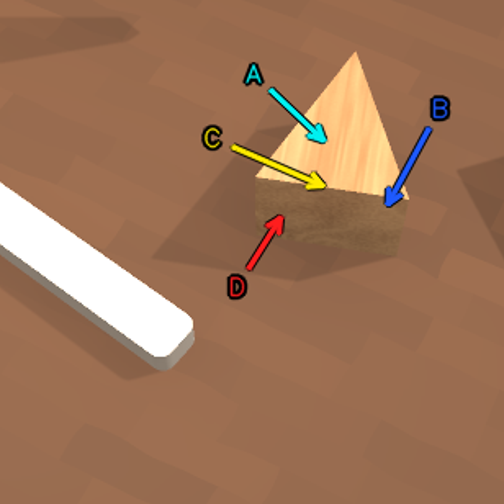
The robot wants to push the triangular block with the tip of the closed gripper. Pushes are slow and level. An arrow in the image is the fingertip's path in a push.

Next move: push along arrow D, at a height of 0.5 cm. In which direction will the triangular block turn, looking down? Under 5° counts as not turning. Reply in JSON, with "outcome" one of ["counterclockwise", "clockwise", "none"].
{"outcome": "clockwise"}
